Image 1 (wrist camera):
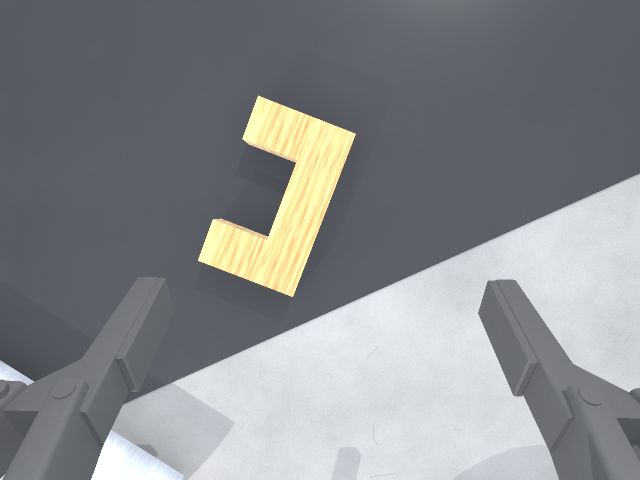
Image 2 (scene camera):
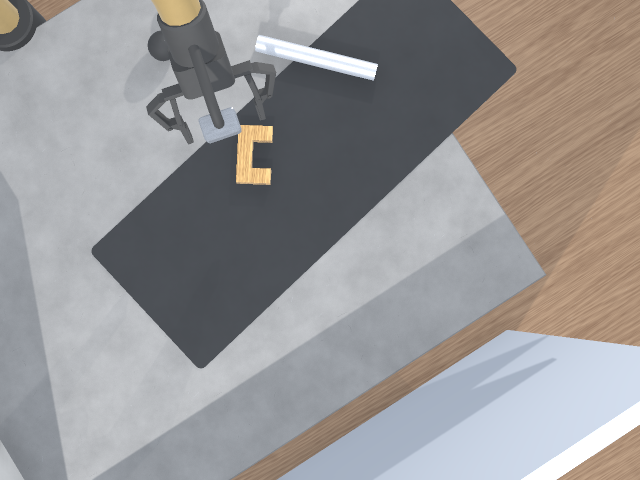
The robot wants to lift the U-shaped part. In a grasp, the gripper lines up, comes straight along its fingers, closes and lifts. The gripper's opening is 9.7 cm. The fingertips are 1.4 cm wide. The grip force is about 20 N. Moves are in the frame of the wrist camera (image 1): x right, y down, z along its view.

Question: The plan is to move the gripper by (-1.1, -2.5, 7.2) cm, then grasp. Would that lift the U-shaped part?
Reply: No

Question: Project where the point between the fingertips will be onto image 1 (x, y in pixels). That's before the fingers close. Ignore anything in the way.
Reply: (301, 223)
